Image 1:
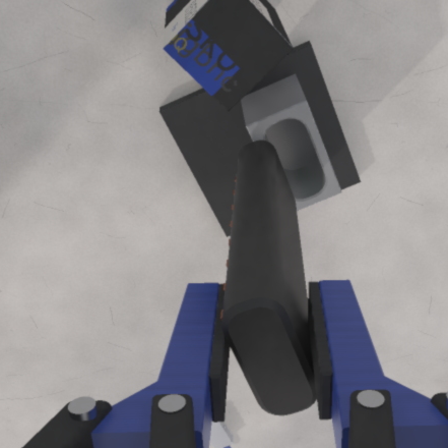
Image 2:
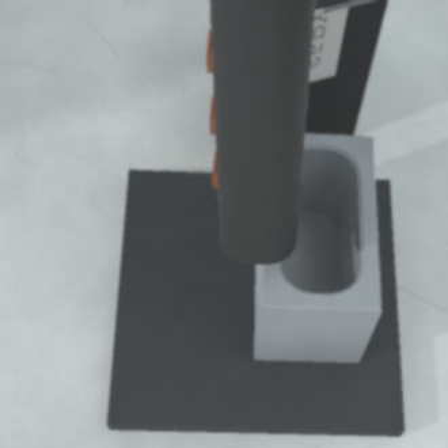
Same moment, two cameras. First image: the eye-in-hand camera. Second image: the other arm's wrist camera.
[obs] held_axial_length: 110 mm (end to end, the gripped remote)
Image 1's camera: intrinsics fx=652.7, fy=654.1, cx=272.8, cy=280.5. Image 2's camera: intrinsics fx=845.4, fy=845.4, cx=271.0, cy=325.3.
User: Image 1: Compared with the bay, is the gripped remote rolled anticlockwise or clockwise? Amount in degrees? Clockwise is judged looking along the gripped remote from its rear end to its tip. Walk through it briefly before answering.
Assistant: Across its tip, its midline runs from (253, 185) to (281, 175)
Matched to the bay, that would run from (253, 186) to (281, 174)
So it's rolled about 2° clockwise
Final answer: Clockwise, 2°
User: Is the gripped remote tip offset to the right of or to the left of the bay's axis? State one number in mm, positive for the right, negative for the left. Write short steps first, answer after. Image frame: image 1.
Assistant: Tip at (267, 180), bay at (296, 161)
Gap along the axis ≈ 4.4 mm
Pushed straight in, it lands at (266, 174)
Its miss has a component of 32.5 px to the left
Scale that way ≈ 2.81 px/mm
Offset = 32.5 / 2.81 = 11.6 mm
Final answer: -11.6
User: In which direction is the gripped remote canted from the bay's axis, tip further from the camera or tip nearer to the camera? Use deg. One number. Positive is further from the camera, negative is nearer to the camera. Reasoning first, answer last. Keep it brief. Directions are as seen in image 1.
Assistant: Tip at (267, 180)
50 mm back along its center line: (268, 240)
If it were straight, that would be at (285, 259)
The difference has a component of 21.3 px nearer to the camera
At about 2.89 px/mm, that's 21.3 / 2.89 = 7.4 mm
Its rear end leans asin(7.4 / 50) = 9° that way, so its tip points further from the camera
Final answer: 9
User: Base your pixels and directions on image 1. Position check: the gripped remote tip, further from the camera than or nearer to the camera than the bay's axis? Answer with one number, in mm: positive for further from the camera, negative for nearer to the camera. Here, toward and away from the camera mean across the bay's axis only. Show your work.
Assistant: Image 1: tip at (267, 180), bay at (296, 161)
Image 2: tip at (260, 203), bay at (320, 216)
Let g be the gap along the axis, d the offset away from image 1's camera, and s the offset to the right in image 1
s ≈ -11.6 mm
In image 1 it looks 3.1 mm out along the axis: 0.45 g + 0.89 d + 0.05 s = 3.1
In image 2 it looks -0.1 mm out along the axis: 0.52 g - 0.85 d + 0.06 s = -0.1
Solving: g = 4.3 mm, d = 1.9 mm
Final answer: 1.9
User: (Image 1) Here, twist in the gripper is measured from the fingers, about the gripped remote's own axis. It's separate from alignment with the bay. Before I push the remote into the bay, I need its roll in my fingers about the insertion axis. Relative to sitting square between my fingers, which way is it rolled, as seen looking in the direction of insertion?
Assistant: Counterclockwise
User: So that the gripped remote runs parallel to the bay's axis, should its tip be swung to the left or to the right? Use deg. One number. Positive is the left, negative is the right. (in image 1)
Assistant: 3
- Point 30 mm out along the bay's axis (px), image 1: (309, 202)
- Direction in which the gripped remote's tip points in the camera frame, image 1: [-0.02, -0.48, 0.88]
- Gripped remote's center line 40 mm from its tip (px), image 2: (263, 24)
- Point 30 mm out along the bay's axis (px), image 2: (342, 120)
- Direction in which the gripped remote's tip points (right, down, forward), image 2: [-0.02, 0.53, 0.85]
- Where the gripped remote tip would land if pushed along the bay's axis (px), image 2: (259, 215)
